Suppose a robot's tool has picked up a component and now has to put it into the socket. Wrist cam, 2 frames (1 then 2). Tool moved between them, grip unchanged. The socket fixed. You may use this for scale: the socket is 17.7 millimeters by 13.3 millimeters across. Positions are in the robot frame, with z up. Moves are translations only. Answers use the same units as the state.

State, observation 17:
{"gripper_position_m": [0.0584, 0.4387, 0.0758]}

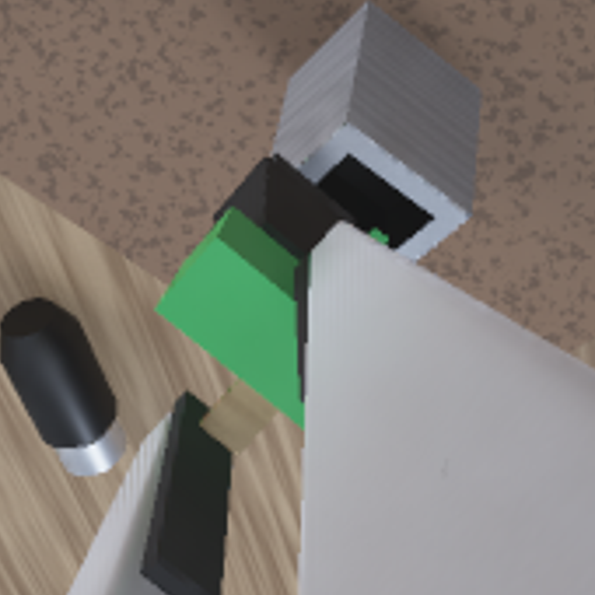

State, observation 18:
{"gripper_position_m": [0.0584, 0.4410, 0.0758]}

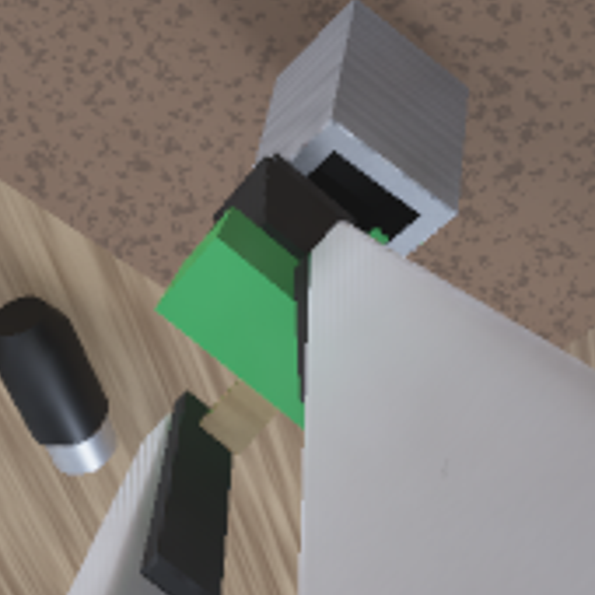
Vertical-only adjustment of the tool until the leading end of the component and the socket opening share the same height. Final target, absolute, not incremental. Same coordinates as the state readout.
[0.0584, 0.4410, 0.0703]

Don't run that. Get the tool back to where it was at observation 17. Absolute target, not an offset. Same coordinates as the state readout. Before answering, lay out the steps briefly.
Now at [0.0584, 0.4410, 0.0758]
Move by [0.0000, -0.0023, 0.0000]
x: 0.0584 + 0.0000 = 0.0584
y: 0.4410 - 0.0023 = 0.4387
z: 0.0758 + 0.0000 = 0.0758
So: [0.0584, 0.4387, 0.0758]
